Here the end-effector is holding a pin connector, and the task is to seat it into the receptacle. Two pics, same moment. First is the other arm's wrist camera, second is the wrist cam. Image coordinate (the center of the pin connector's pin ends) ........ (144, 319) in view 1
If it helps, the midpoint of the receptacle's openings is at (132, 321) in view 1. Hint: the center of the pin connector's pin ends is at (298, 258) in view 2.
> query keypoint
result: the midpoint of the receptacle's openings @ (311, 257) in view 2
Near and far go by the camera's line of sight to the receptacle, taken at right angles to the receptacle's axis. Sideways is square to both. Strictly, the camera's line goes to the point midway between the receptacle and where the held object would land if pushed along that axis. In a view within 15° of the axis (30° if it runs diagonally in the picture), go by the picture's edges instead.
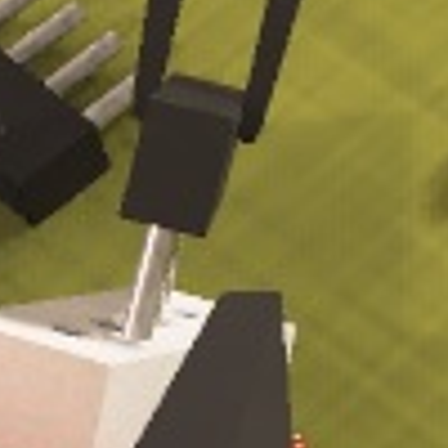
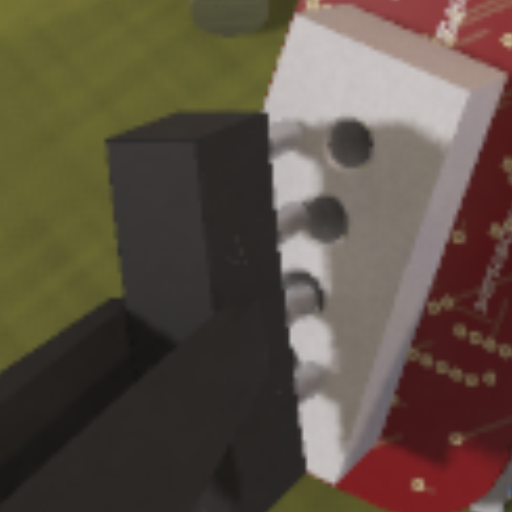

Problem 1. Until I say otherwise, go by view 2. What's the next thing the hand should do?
Swing the pin connector's back end 2° closer to the camera, pivoting on its leading end. Roll it 24° clockwise, as seen from its back end. Shift the pin connector 0.6 mm down in the image and 0.9 mm closer to the camera. Then push it straight in.
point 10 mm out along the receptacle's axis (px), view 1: (153, 232)
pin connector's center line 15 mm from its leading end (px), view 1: (179, 185)
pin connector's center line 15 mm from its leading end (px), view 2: (228, 303)
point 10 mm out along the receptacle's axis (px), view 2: (269, 284)
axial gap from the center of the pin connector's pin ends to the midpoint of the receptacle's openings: 0.6 mm
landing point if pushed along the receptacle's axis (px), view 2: (300, 256)
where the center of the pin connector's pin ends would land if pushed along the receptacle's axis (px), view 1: (143, 323)
